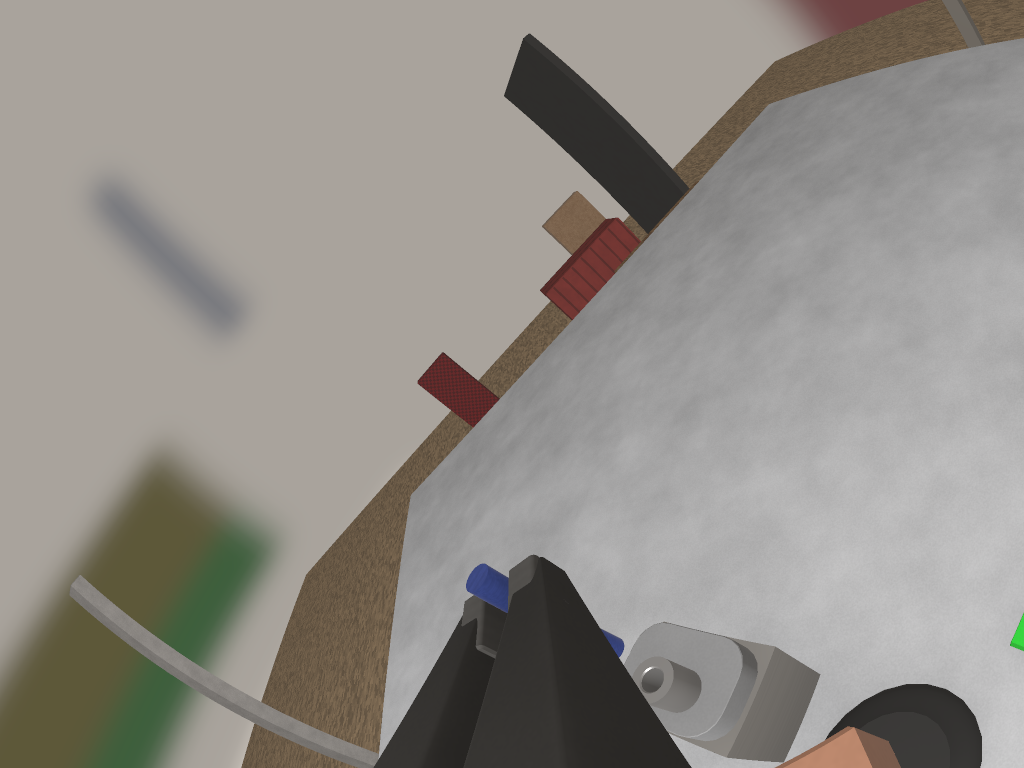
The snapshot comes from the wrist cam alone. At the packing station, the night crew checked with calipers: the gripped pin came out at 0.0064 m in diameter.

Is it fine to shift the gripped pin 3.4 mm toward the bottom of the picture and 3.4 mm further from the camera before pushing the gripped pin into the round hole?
Yes. It's already straight, so go ahead.
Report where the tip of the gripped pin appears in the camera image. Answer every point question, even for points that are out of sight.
(613, 649)
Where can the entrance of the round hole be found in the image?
(651, 679)
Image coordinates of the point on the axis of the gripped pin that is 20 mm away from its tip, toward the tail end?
(555, 621)
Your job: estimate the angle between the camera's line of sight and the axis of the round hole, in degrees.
38.0
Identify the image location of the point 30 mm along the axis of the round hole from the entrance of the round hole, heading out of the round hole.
(578, 649)
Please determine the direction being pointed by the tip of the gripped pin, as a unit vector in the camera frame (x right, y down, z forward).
[0.73, 0.63, 0.28]
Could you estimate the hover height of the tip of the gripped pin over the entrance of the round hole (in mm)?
23.1
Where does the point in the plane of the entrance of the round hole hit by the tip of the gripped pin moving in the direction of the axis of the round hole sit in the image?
(666, 672)
